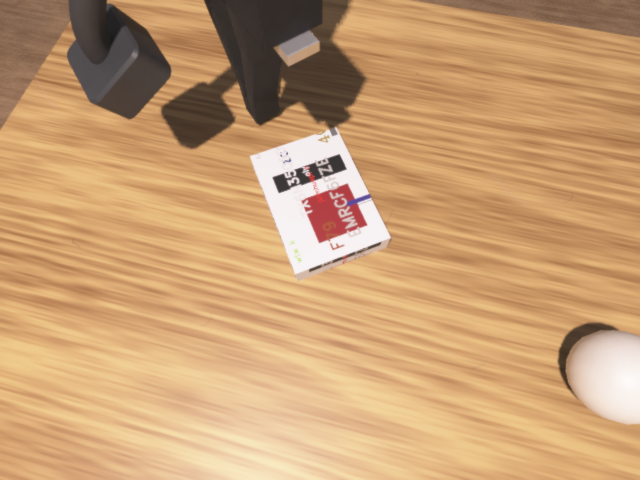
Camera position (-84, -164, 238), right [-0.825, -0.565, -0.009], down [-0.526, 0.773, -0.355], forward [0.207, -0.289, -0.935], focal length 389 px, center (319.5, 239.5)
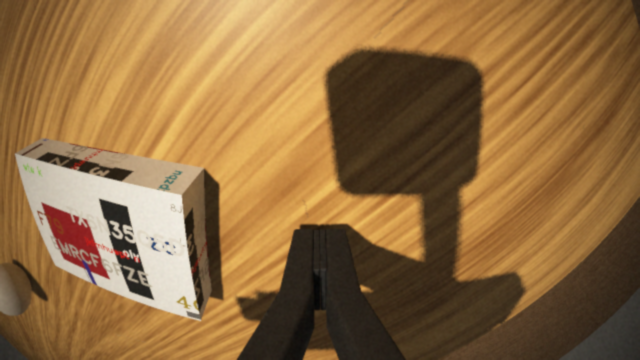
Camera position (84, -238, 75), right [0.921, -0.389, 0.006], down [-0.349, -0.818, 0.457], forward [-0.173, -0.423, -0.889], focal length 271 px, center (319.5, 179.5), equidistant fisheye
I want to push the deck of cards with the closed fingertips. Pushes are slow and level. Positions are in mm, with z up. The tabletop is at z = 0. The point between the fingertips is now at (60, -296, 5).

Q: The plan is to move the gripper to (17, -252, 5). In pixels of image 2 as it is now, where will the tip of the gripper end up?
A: (152, 190)

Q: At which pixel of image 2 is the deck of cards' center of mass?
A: (105, 229)

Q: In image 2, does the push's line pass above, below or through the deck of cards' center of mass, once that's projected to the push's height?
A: Above it

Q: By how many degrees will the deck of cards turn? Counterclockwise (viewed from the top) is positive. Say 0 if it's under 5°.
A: 18

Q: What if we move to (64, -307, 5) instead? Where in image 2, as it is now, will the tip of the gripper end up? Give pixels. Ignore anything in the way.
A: (341, 267)

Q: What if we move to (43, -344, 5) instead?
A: (327, 329)

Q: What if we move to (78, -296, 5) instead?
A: (371, 234)
